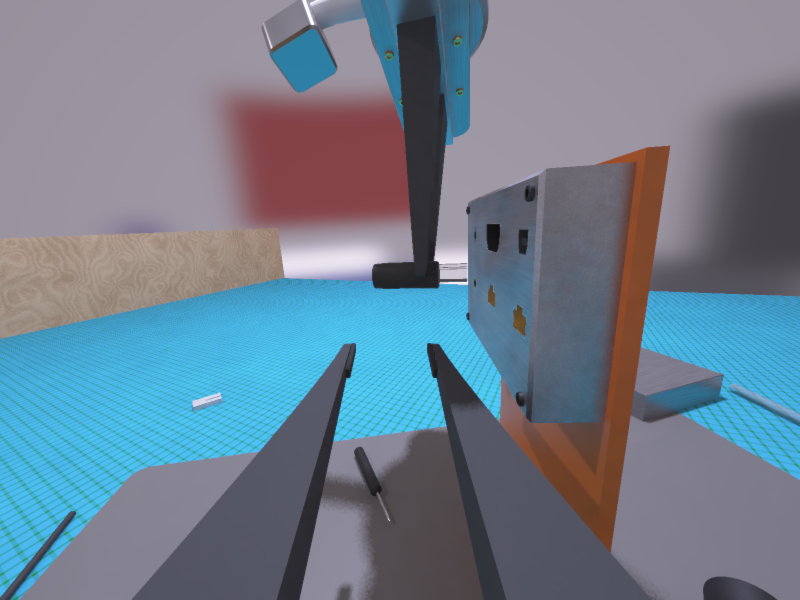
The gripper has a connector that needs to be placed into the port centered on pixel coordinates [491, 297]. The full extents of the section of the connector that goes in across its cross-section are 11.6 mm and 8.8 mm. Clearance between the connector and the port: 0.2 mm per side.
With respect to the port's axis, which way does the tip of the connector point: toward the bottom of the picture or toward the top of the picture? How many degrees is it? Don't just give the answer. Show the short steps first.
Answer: Tip at x=467, y=273
50 mm back along its center line: x=376, y=276
If it were straight, that would be at x=373, y=278
The difference has a component of 2.9 px toward the top of the picture
At about 1.82 px/mm, that's 2.9 / 1.82 = 1.6 mm
Its tail end leans asin(1.6 / 50) = 2° that way, so its tip points toward the bottom of the picture
Answer: Down, 2 deg

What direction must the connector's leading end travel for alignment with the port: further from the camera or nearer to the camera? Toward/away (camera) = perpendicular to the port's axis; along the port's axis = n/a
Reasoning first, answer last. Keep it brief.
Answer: Tip at x=467, y=273, port at x=491, y=297
Gap along the axis ≈ 6.5 mm
Pushed straight in, it lands at x=480, y=273
Its miss has a component of 10.6 px further from the camera
Scale that way ≈ 0.48 px/mm
Offset = 10.6 / 0.48 = 22.1 mm
Answer: Nearer

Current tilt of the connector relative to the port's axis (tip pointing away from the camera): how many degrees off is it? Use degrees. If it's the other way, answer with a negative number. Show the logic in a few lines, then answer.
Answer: If it were straight, the connector would be seen about 80° from end-on
It's seen about 91° from end-on
Its tail end leans 91 - 80 = 11° further from the camera, so its tip points nearer to the camera
Answer: -11

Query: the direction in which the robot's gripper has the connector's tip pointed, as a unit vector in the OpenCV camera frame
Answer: [0.97, 0.00, -0.25]

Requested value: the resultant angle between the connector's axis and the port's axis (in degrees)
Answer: 11 deg
